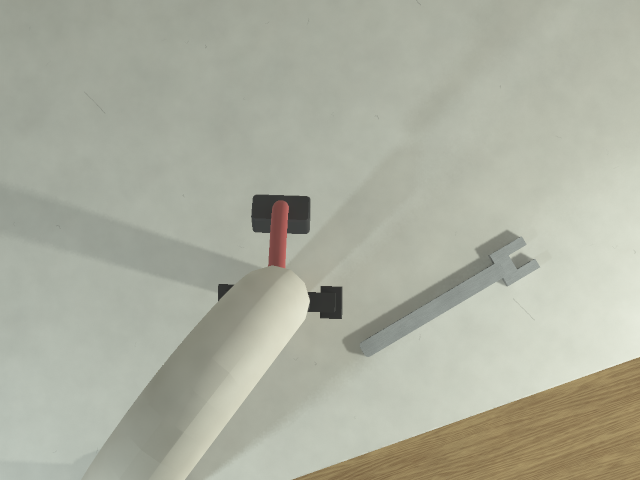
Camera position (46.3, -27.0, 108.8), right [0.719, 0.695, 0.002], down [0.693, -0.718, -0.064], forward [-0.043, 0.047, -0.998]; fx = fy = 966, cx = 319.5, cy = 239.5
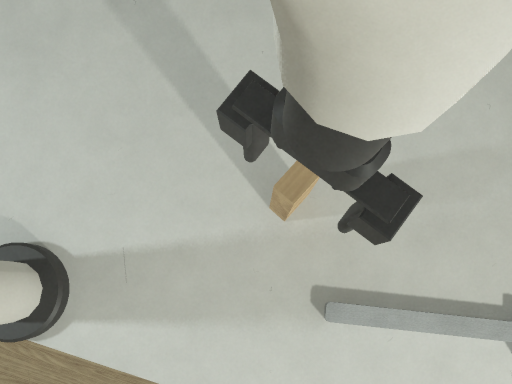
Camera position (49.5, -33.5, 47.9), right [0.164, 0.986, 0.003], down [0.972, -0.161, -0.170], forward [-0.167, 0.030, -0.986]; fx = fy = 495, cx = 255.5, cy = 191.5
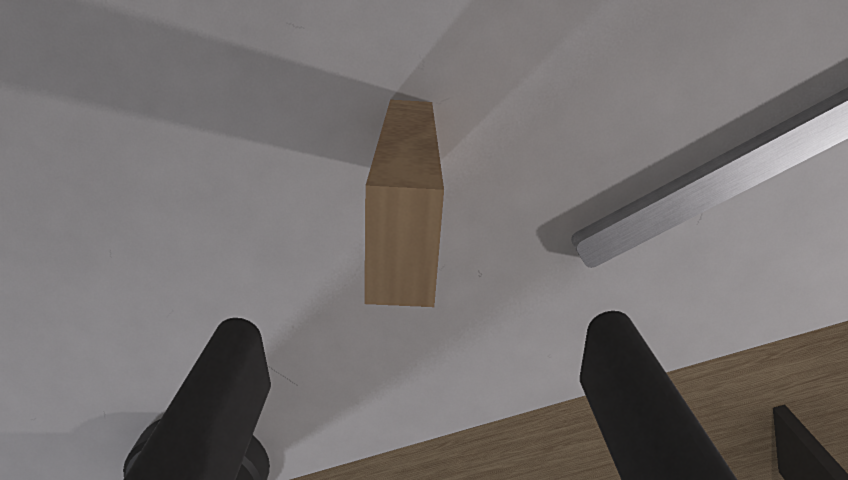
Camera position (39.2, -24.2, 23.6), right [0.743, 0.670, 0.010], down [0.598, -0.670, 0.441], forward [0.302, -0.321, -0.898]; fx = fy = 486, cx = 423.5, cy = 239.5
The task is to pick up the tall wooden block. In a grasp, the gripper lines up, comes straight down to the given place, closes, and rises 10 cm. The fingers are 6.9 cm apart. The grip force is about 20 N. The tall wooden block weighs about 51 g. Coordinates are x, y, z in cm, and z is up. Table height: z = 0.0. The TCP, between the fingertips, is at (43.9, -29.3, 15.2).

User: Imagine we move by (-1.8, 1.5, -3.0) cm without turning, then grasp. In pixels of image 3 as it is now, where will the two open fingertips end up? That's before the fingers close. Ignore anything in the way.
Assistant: (273, 205) and (546, 200)

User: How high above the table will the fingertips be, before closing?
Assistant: 12.2 cm

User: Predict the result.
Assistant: The fingers miss it, and close on air.

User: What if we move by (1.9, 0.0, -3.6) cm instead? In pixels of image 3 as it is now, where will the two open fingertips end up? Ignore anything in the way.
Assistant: (353, 311) and (586, 307)

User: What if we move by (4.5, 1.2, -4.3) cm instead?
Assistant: (444, 321) and (662, 317)

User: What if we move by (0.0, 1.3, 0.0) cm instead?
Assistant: (302, 320) and (630, 314)
